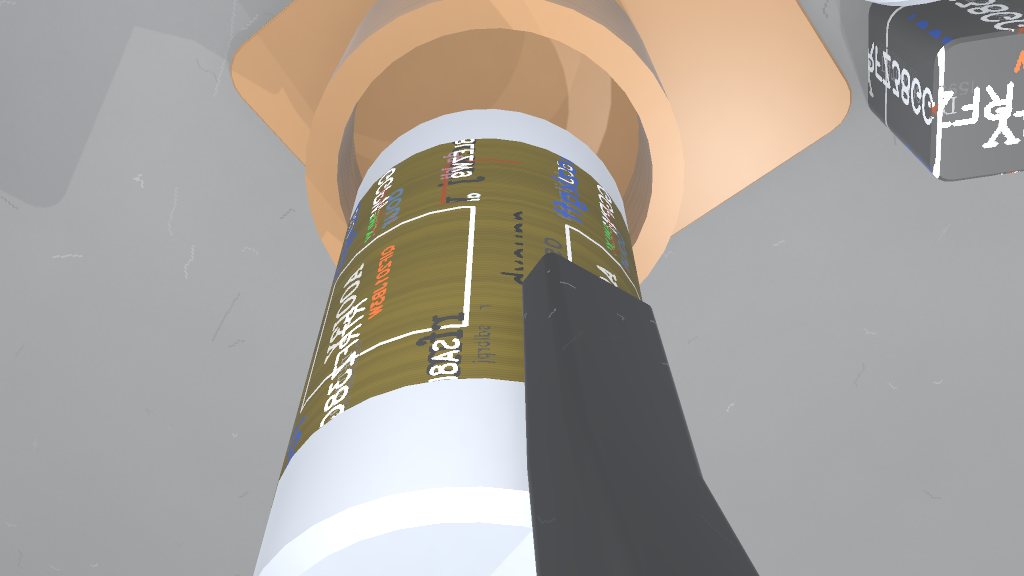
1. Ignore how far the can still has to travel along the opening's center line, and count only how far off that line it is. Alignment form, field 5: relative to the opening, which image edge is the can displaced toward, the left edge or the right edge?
Left edge

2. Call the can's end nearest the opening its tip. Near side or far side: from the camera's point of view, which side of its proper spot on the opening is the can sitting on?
Far side

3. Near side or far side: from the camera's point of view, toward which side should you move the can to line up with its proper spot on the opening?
Near side

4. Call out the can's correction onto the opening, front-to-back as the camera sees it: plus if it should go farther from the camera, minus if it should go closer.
-5.0 mm

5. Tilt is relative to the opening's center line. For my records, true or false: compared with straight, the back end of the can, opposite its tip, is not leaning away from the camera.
False

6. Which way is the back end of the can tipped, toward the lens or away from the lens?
Away from the lens
